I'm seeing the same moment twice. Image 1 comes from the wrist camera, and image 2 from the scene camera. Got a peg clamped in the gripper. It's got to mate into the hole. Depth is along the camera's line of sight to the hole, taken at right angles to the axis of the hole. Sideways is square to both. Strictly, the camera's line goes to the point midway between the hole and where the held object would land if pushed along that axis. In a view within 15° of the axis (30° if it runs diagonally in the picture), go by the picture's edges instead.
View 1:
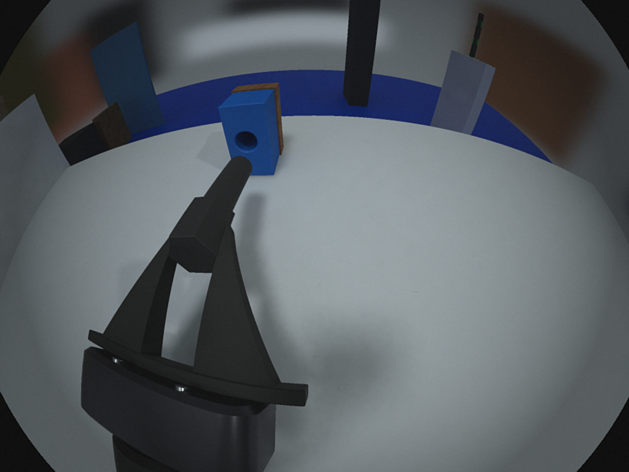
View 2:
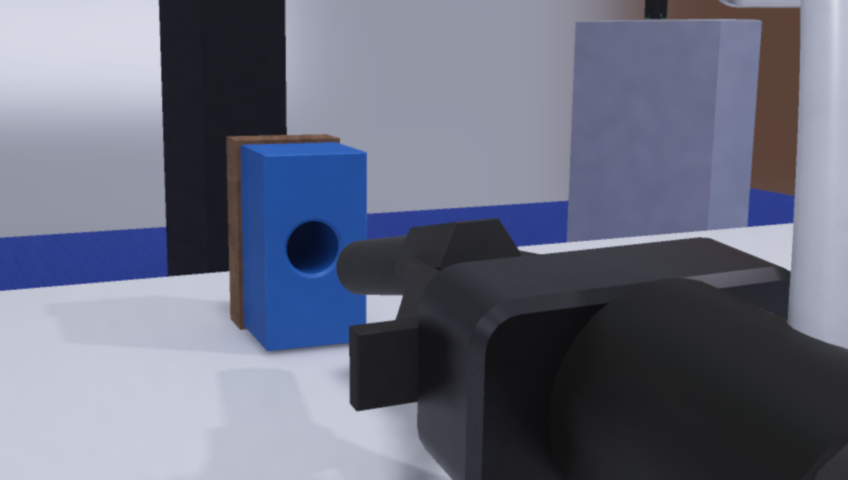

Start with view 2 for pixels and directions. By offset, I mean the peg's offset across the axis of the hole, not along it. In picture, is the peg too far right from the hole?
Yes

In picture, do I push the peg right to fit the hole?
No

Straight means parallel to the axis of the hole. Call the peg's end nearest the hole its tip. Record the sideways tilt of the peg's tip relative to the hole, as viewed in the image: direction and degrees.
Left, 3°

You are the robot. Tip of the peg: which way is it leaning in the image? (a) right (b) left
b

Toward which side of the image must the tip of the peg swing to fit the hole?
Right

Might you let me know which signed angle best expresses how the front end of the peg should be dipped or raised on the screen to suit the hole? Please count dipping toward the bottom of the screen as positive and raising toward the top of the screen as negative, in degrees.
-13°

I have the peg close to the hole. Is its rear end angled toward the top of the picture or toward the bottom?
Top

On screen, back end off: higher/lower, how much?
Higher, 13°
